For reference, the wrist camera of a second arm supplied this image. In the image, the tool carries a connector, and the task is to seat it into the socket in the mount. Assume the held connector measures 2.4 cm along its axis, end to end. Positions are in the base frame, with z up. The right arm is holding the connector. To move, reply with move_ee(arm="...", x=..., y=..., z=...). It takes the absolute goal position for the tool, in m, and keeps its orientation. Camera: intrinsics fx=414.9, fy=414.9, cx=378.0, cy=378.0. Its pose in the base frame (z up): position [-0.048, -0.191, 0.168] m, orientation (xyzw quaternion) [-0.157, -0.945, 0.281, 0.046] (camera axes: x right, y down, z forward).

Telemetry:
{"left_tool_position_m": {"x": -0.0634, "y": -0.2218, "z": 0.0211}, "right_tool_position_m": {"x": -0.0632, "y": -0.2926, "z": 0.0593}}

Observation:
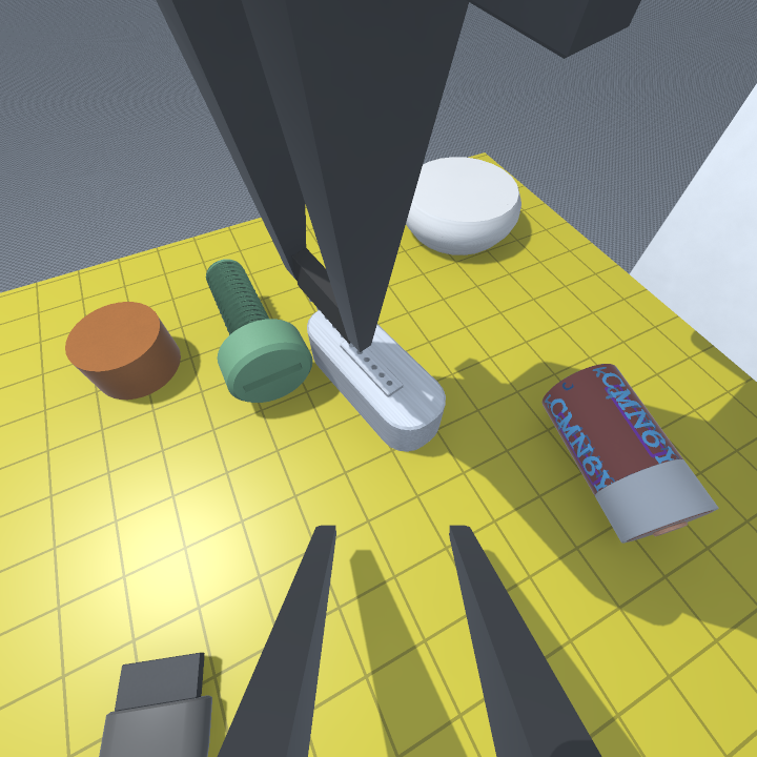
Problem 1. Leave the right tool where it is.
move_ee(arm="right", x=-0.0632, y=-0.2926, z=0.0593)
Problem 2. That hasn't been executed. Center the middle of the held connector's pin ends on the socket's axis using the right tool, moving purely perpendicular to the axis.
move_ee(arm="right", x=-0.0765, y=-0.2871, z=0.0593)
